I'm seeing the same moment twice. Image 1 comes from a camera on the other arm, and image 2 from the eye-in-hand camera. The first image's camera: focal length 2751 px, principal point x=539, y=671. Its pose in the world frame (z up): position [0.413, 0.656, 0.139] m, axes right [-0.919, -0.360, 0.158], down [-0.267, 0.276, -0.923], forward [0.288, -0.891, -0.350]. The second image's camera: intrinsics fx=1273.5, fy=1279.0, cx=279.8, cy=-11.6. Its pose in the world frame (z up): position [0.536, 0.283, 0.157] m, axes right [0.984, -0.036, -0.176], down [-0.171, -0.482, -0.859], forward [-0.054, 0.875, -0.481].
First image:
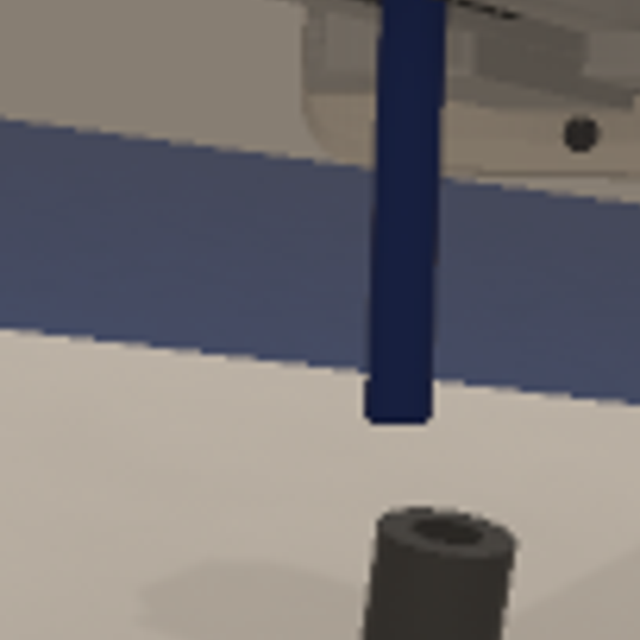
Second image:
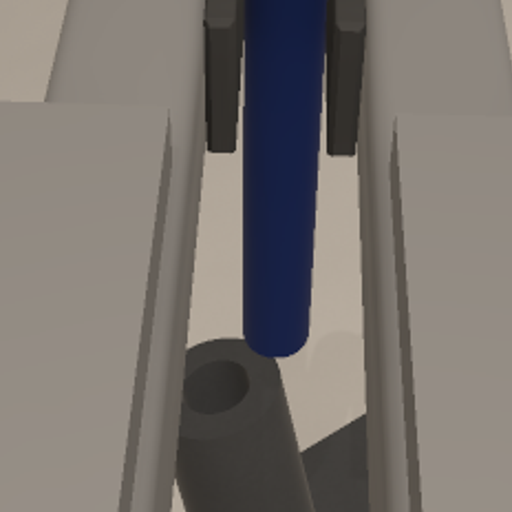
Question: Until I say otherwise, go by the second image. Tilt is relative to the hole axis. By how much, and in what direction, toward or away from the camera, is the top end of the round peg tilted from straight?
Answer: 12° toward the camera
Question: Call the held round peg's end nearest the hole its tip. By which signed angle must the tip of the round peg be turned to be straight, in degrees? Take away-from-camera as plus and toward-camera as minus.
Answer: -12°
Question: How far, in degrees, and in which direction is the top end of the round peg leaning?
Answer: 9° to the right
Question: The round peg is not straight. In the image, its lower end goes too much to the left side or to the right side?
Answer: left
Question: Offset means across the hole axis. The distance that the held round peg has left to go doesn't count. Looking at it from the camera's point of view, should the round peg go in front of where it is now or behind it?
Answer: behind
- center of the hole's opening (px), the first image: x=447, y=531
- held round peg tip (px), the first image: x=397, y=423
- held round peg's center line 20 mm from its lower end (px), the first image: x=404, y=236
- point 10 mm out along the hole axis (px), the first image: x=461, y=442
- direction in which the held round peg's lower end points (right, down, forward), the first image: [-0.04, 0.99, 0.13]
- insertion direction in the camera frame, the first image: [-0.16, 0.92, 0.35]
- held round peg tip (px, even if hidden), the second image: x=275, y=333
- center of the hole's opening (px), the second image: x=216, y=386
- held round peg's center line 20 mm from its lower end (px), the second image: x=279, y=212
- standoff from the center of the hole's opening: 0.009 m
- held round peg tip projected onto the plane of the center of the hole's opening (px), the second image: x=290, y=393
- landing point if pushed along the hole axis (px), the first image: x=385, y=505
